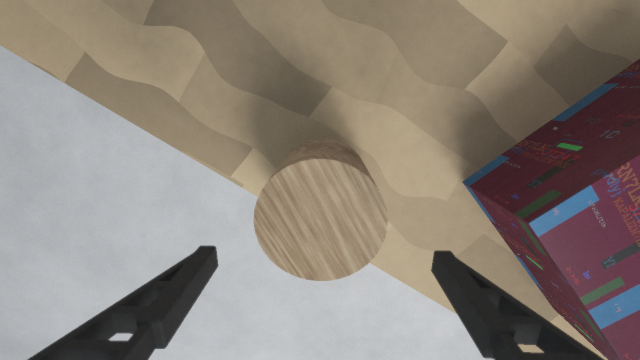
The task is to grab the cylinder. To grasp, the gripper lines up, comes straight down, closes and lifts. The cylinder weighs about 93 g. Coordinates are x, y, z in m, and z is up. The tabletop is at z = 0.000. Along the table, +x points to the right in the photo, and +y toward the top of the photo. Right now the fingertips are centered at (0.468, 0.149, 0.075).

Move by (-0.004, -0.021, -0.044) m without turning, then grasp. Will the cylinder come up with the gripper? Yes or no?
No

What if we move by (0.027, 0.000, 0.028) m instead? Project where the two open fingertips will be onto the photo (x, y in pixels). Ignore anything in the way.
(274, 313) and (568, 321)

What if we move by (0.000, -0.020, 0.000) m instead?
(223, 298) and (426, 303)
